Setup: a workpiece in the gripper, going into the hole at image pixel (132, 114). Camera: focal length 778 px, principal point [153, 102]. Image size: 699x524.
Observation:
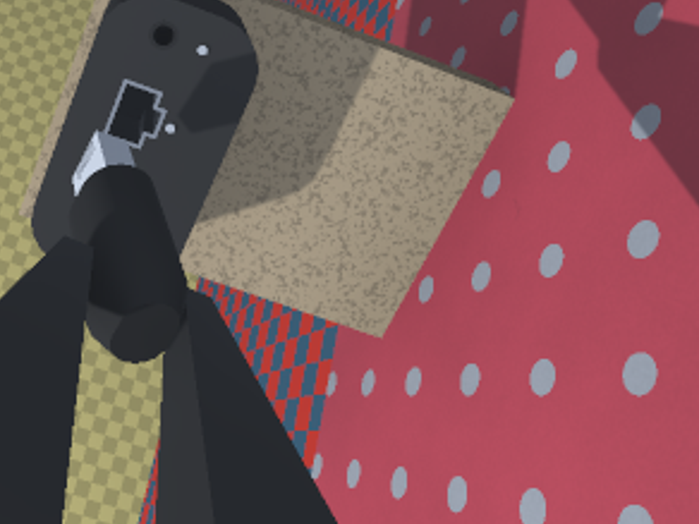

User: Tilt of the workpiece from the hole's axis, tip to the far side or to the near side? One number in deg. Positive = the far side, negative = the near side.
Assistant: -9
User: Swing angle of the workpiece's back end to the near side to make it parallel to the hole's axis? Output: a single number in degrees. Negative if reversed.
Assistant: 9
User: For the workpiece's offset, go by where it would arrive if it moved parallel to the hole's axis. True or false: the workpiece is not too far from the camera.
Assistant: False
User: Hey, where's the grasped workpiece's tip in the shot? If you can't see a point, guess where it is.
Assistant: [99, 158]
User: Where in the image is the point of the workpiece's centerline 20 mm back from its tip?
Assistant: [115, 221]
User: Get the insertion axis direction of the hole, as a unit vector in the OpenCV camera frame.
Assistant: [0.01, -0.32, 0.95]
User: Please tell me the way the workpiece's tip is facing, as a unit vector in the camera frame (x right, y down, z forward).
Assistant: [-0.20, -0.48, 0.85]
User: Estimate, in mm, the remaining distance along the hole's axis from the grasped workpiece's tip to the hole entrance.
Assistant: 12.2 mm
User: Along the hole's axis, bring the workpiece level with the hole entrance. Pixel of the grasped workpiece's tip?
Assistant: [103, 136]
